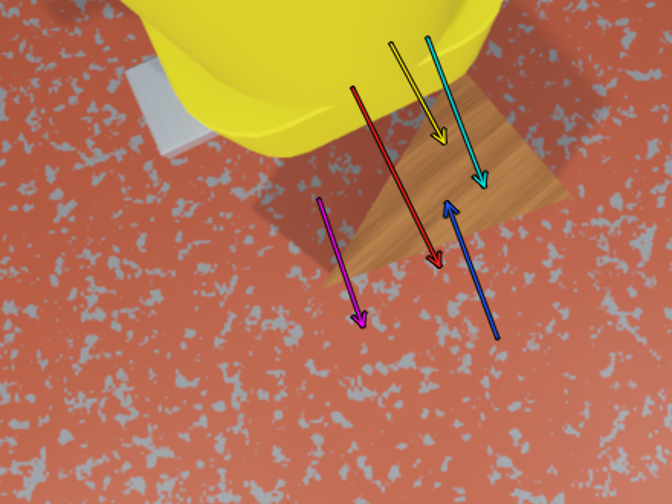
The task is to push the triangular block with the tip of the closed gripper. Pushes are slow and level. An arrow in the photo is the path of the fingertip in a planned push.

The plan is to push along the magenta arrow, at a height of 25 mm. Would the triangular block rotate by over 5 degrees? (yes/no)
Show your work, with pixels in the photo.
The push goes from [318, 199] to [362, 326].
In the photo, it goes mostly down.
The center of mass is at [446, 185].
The push's line passes left of the center of mass.
Pushing down, left of the center of mass, turns it counterclockwise.
Answer: yes
